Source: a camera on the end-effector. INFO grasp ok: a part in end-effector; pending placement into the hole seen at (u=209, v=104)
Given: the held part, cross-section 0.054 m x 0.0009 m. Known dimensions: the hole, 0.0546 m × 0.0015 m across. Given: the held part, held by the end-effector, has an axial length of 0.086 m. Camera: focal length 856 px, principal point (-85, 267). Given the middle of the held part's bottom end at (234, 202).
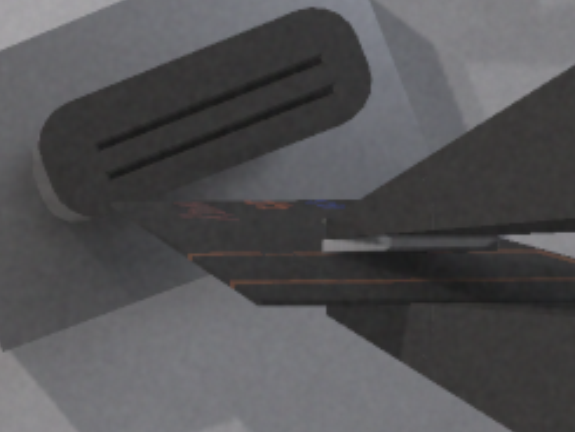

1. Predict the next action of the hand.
Swing the part's back end 5° to the left and 11° toward the top of the picture, pivoting on its tip. Turn it 21° anticlockwise, as seen from its back end. Shift the part 1.9 mm to the left and 23.9 mm toward the top of the picture. Then slide it straight in.

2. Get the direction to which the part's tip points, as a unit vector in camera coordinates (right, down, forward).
[0.01, -0.21, 0.98]

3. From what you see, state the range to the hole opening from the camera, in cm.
21.6 cm

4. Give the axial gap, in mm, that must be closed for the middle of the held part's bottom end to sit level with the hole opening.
14.9 mm

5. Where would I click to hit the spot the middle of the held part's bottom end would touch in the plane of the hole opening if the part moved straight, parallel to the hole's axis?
(216, 205)

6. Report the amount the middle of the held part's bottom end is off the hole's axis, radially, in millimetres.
24.0
